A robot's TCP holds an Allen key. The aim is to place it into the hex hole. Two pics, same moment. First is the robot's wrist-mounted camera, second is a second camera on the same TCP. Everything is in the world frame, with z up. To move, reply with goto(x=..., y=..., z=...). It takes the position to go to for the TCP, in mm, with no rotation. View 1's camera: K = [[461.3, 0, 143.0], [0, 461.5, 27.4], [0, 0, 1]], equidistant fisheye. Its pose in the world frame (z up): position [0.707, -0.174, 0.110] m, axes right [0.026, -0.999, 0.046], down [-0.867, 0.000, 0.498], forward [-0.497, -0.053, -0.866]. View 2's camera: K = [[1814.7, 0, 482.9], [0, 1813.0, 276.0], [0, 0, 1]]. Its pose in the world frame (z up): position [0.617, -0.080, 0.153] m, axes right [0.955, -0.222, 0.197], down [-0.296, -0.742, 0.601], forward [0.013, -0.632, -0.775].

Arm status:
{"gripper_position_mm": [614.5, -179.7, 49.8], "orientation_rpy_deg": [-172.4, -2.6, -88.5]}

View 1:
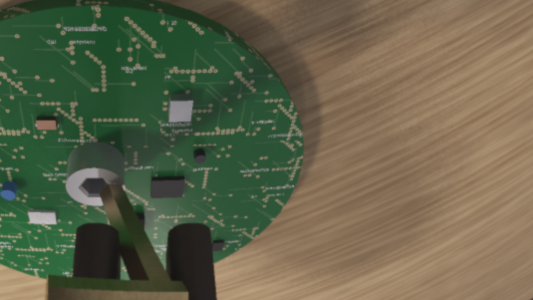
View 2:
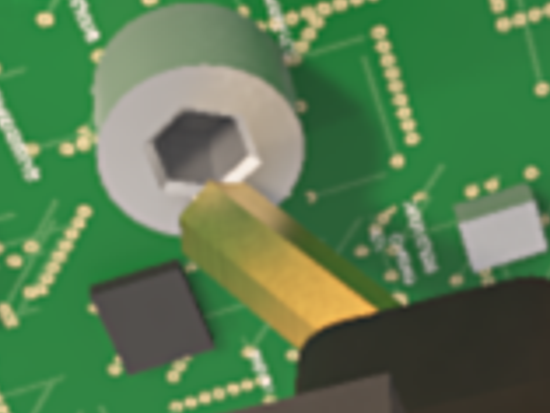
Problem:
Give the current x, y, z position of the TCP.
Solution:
[614.5, -179.7, 49.8]
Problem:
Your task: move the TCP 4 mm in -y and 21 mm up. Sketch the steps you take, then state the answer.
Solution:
Now at [614.5, -179.7, 49.8]
Move by [0.0, -4.0, 21.0]
x: 614.5 + 0.0 = 614.5
y: -179.7 - 4.0 = -183.7
z: 49.8 + 21.0 = 70.8
Answer: goto(x=614.5, y=-183.7, z=70.8)
